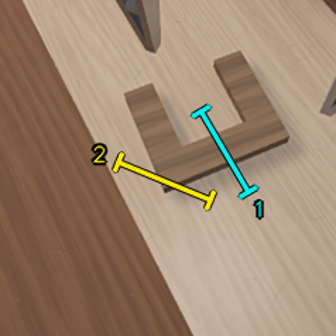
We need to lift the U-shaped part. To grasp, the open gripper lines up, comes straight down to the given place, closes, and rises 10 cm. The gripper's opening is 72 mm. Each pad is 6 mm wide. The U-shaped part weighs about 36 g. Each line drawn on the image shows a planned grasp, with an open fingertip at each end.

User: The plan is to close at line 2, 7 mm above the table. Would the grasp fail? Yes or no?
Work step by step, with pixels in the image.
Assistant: Open fingertips: (118, 162) and (210, 200)
Way in: clear.
The fingers overlap it by 5 mm from their tips.
They meet a corner or a slope.
That's too steep for friction to hold.
Answer: Yes
